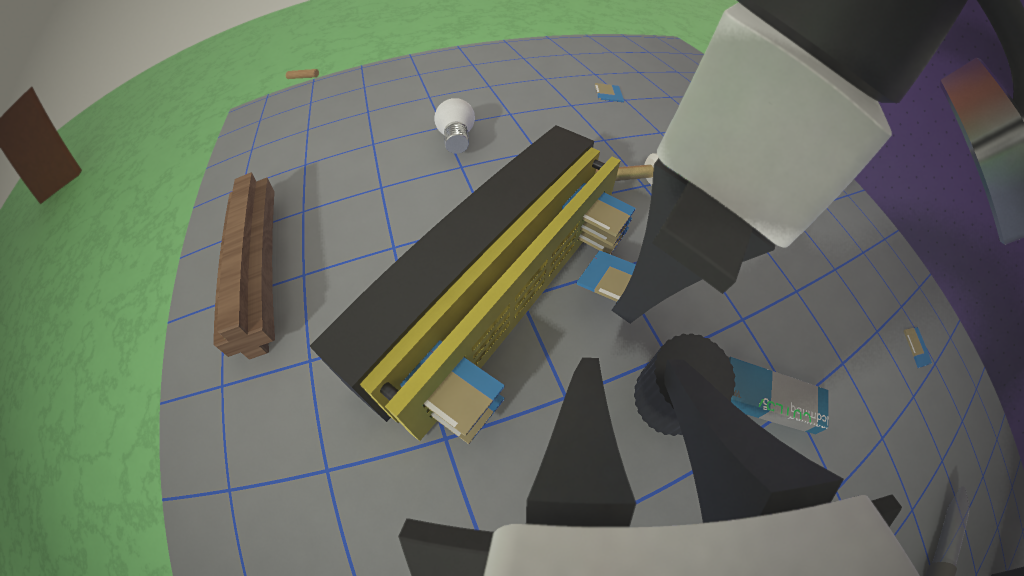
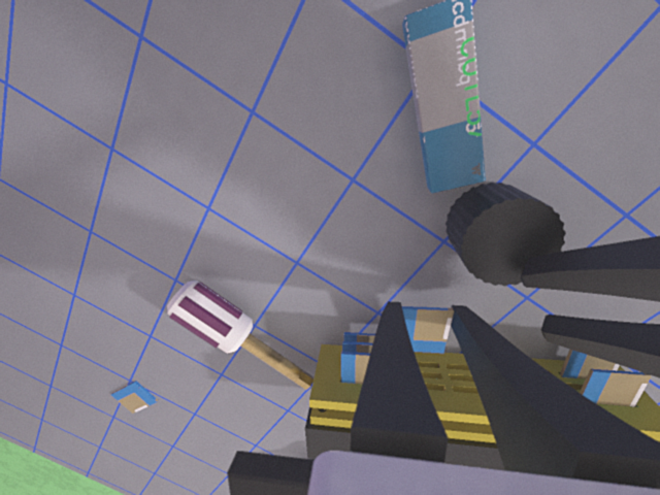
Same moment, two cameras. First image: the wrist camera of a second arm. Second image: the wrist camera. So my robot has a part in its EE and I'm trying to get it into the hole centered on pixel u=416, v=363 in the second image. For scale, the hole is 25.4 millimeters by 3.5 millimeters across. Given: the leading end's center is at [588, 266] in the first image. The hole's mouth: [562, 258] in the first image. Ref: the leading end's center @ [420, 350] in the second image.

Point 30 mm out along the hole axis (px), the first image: [613, 287]
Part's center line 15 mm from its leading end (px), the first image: [615, 278]
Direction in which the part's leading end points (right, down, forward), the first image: [-0.81, -0.37, 0.45]
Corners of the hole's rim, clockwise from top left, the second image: [393, 359], [438, 363], [439, 367], [393, 364]
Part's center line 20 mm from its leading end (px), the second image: [424, 325]
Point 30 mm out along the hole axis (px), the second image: [421, 321]
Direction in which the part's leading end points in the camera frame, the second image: [0.07, 0.82, 0.56]
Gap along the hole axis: 14.5 mm
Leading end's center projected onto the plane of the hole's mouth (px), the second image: [417, 370]
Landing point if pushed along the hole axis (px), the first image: [563, 253]
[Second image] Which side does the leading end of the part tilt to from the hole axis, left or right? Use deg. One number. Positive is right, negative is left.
-1.4
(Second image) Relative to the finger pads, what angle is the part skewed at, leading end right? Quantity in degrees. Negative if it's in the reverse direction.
1.3
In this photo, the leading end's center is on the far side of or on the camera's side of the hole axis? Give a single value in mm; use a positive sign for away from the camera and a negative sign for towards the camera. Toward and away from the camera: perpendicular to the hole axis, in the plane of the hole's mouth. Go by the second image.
-4.5
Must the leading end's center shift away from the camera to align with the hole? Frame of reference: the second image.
Yes
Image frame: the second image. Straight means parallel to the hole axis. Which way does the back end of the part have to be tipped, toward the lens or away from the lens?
Away from the lens
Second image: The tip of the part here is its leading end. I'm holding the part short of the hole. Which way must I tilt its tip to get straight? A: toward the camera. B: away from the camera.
A
